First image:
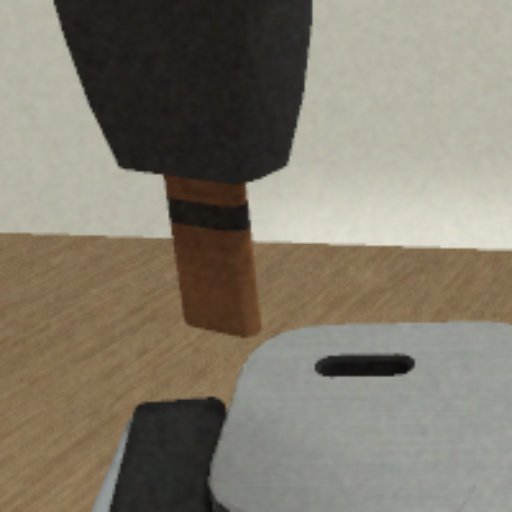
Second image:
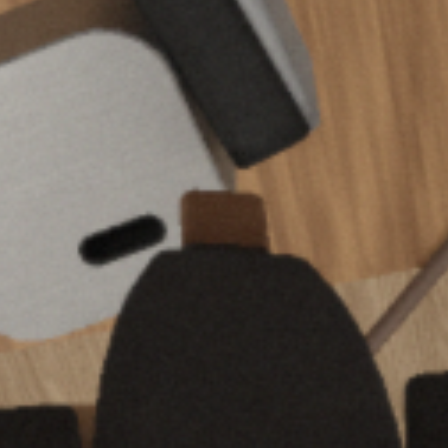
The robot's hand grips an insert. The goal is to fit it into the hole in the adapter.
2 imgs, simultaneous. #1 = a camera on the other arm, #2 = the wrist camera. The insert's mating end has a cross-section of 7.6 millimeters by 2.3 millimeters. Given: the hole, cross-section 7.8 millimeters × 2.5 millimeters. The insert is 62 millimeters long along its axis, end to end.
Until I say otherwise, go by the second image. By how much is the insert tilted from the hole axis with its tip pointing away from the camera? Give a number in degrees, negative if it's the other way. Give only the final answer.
-6
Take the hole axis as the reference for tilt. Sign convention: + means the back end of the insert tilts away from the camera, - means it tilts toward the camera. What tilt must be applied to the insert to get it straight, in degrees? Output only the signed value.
-6
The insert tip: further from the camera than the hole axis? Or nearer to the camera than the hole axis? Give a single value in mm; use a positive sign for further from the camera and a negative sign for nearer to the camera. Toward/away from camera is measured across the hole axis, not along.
-7
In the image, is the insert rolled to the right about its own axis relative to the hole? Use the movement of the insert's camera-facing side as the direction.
yes
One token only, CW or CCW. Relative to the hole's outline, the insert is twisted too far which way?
CW
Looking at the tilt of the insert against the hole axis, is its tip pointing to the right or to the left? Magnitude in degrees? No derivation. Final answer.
left, 3 deg
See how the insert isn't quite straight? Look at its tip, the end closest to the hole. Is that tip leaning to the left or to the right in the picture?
Left
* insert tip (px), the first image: [222, 326]
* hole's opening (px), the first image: [364, 365]
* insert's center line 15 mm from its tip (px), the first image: [200, 151]
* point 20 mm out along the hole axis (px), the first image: [344, 149]
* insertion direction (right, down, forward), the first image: [0.07, 0.88, 0.48]
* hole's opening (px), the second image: [122, 240]
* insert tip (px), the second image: [222, 201]
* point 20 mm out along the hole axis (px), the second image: [109, 344]
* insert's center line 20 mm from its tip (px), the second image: [233, 328]
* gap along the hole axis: 6 mm
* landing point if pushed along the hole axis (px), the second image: [222, 176]
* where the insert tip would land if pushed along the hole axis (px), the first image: [232, 384]
